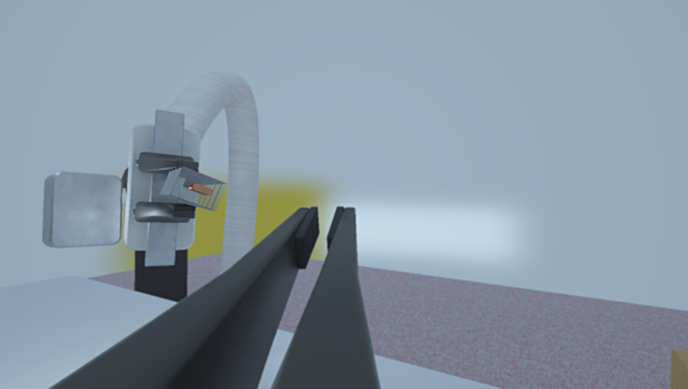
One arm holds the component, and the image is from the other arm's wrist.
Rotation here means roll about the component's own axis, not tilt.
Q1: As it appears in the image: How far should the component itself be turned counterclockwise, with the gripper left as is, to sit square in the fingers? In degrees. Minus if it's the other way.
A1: 18
